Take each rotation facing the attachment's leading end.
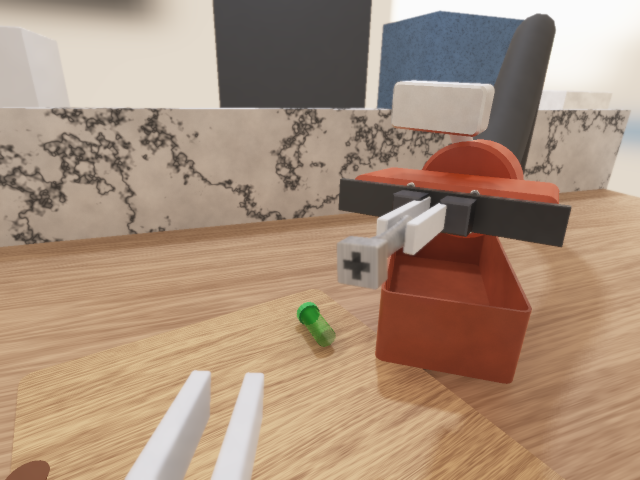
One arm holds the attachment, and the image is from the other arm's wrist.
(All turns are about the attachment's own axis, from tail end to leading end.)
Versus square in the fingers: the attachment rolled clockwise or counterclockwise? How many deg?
Counterclockwise, 5 degrees
